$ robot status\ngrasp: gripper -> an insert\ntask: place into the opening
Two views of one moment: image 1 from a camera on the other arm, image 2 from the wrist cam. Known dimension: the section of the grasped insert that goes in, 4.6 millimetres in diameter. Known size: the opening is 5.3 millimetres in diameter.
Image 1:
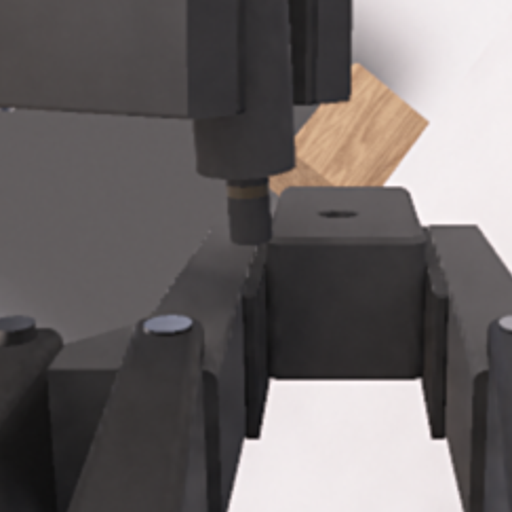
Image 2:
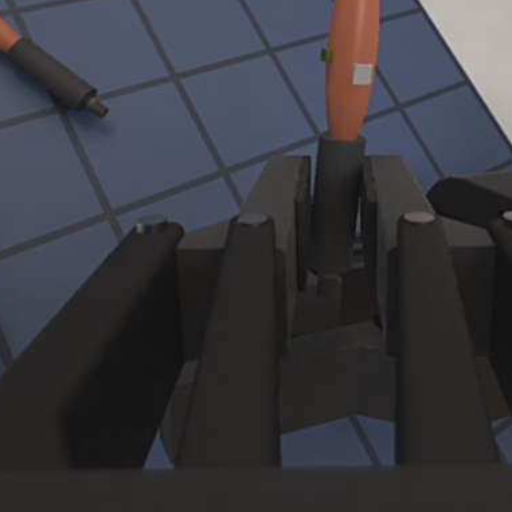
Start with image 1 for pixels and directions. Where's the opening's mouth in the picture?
[338, 213]
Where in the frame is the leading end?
[251, 239]
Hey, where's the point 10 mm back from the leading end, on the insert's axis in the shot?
[245, 148]
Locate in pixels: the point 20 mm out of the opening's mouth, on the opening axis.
[338, 66]
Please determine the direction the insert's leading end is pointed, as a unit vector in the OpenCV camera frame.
[0.04, 0.96, 0.28]
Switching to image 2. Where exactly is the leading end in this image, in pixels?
[325, 294]
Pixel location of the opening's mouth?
[187, 319]
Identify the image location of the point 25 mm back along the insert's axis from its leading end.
[336, 193]
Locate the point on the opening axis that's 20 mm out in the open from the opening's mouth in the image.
[185, 236]
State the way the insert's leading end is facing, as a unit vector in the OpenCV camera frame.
[-0.10, 0.96, 0.25]
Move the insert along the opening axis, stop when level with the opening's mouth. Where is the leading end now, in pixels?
[325, 308]
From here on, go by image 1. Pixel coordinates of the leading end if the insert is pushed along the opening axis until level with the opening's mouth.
[252, 270]
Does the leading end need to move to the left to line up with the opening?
no
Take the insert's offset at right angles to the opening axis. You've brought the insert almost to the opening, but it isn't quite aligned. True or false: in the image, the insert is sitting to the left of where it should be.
True
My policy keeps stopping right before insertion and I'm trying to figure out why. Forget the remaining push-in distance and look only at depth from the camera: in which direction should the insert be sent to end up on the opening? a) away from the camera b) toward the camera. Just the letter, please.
a
